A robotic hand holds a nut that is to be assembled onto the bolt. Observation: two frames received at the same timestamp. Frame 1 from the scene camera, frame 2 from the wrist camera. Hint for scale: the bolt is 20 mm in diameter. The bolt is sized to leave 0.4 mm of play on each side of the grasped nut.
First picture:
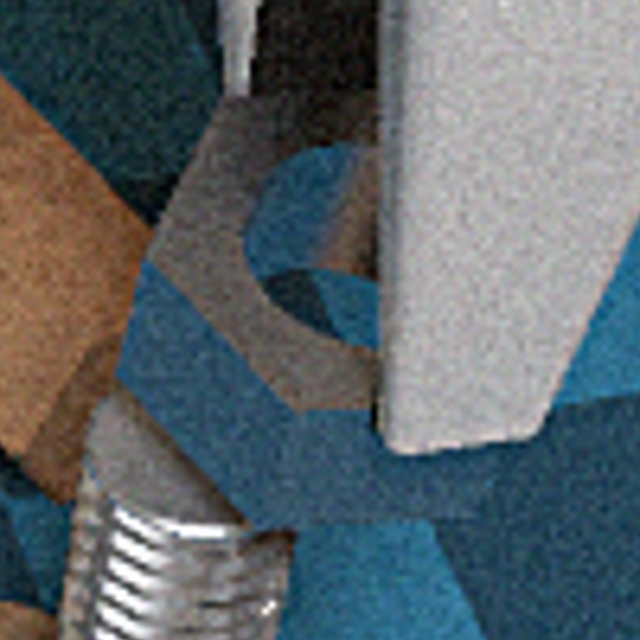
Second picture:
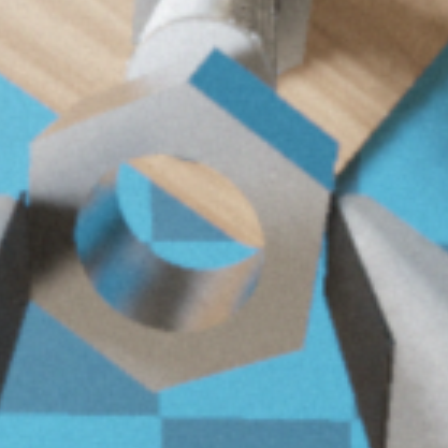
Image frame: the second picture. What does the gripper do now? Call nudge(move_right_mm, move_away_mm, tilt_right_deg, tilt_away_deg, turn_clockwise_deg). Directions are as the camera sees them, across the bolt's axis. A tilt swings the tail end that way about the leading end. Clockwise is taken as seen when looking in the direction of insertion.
nudge(-2.7, -10.4, 7, -2, 0)
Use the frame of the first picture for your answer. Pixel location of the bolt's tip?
(199, 445)
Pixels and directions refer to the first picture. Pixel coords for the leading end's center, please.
(328, 366)
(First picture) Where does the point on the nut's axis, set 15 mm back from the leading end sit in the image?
(362, 259)
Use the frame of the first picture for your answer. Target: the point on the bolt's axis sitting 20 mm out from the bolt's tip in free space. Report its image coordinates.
(228, 281)
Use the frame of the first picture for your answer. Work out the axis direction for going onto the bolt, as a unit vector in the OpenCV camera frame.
[-0.10, 0.73, 0.68]
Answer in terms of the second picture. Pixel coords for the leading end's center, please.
(198, 192)
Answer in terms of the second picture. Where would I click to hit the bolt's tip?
(198, 91)
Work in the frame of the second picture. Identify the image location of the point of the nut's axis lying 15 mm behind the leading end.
(172, 239)
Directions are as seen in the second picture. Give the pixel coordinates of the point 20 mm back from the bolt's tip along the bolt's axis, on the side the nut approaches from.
(186, 139)
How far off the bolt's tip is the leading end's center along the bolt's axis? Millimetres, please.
7.2 mm
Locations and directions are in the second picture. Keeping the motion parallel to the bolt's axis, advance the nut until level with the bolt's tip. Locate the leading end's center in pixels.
(202, 172)
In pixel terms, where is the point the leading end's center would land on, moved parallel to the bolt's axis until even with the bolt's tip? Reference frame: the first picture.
(316, 424)
